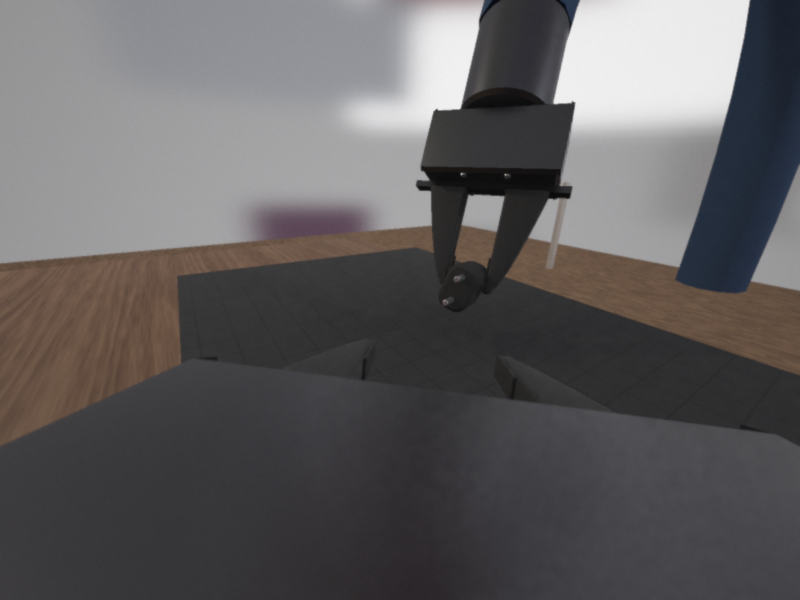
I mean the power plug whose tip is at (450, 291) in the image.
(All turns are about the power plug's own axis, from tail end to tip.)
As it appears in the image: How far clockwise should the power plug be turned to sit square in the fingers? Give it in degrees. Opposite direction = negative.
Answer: -18
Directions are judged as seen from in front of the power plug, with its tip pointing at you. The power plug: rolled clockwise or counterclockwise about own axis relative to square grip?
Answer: clockwise
